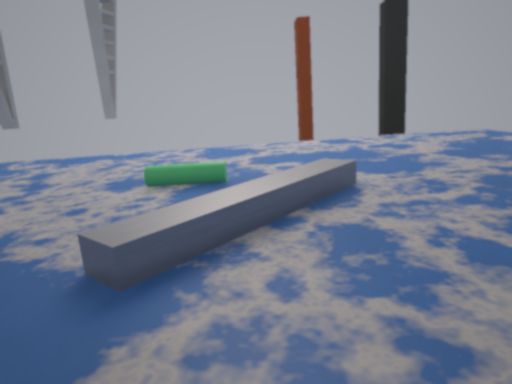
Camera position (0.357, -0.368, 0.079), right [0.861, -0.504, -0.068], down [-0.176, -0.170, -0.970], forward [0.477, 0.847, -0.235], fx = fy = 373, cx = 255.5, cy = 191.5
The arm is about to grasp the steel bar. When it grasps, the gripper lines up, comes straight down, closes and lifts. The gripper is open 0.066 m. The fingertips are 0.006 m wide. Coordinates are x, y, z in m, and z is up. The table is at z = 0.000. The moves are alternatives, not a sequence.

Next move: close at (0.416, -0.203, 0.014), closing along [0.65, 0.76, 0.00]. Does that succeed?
No

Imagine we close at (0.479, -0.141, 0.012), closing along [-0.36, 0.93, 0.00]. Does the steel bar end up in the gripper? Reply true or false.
true

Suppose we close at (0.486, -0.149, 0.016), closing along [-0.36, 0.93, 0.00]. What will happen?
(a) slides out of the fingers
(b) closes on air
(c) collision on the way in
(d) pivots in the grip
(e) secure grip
e

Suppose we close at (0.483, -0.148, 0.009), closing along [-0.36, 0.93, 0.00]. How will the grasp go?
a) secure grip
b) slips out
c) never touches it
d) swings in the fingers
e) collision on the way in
a
